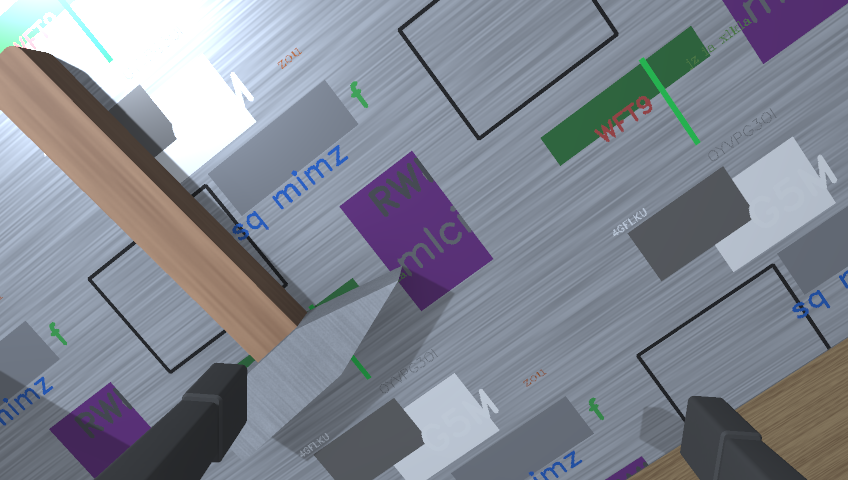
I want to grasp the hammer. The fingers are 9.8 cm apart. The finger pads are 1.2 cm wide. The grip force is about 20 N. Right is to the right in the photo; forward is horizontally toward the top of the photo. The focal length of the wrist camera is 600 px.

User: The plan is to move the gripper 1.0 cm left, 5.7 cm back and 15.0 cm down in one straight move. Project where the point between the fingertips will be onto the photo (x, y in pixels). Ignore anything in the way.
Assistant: (429, 377)

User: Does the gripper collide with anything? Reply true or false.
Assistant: true

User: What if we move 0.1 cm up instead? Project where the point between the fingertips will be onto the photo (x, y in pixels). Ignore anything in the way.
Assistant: (464, 412)
